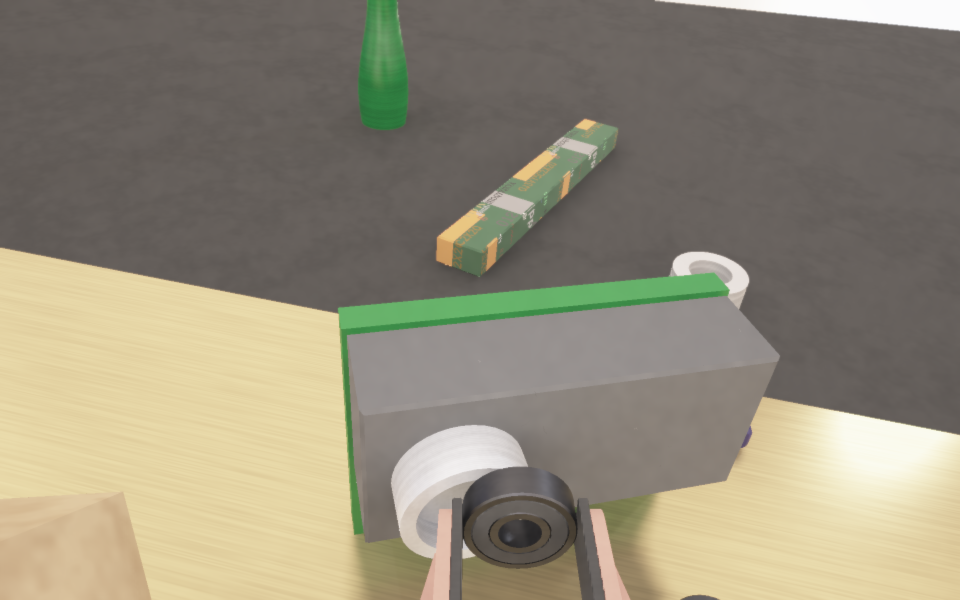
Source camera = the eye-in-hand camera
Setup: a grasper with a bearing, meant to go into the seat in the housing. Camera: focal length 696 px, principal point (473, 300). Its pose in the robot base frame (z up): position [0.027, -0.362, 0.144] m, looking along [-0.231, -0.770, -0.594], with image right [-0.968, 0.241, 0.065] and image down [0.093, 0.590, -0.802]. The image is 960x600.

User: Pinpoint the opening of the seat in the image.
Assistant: (470, 516)
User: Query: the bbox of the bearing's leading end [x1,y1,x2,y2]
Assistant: [463, 466, 573, 541]
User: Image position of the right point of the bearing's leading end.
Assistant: (573, 497)
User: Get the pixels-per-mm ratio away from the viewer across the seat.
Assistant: 3.4
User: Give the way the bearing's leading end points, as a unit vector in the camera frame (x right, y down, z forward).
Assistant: [0.00, -0.55, 0.84]
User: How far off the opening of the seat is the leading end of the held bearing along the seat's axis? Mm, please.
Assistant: 2.7 mm
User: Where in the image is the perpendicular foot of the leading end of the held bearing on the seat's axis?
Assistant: (474, 529)
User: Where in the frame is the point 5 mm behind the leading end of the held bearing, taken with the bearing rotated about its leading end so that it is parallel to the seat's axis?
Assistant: (527, 530)
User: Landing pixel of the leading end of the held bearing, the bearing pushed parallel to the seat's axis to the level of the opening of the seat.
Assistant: (513, 492)
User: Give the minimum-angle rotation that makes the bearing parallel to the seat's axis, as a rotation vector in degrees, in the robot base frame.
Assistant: [-3, 0, 14]
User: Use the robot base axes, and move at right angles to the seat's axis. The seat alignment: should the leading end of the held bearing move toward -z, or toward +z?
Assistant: -z
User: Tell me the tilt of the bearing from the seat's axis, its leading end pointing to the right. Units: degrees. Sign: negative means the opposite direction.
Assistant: +13
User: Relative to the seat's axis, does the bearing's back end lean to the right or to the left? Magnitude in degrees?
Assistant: 13 degrees left
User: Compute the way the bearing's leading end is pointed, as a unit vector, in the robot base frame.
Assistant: [-0.24, -0.97, -0.06]
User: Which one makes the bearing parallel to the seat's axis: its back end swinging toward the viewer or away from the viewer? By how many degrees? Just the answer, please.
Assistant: 7 degrees away
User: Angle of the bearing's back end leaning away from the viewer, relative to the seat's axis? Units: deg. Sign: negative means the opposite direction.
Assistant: -7
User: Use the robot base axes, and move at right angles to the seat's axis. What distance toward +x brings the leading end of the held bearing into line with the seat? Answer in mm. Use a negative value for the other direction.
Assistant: +7.2
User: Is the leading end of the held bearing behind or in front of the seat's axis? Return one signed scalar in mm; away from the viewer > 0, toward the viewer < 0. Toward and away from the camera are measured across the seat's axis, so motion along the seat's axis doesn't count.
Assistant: -2.5
